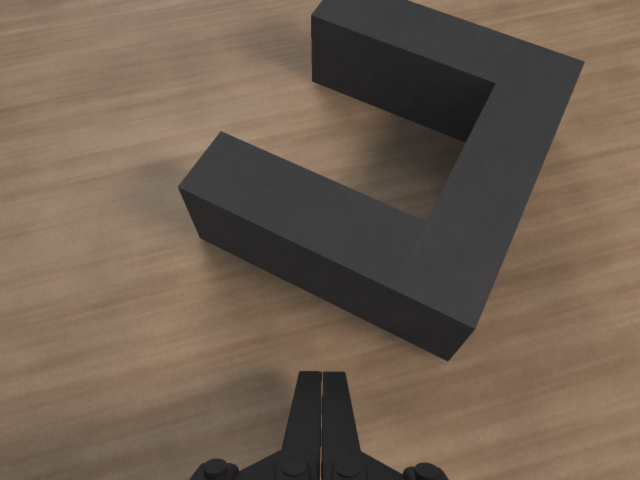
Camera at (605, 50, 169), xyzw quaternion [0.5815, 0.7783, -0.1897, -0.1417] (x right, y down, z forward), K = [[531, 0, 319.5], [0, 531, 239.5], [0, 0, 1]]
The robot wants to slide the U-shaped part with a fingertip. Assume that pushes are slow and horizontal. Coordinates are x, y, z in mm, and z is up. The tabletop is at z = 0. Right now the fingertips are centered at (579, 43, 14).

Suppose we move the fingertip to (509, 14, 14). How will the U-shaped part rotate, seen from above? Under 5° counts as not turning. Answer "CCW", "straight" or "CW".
CW
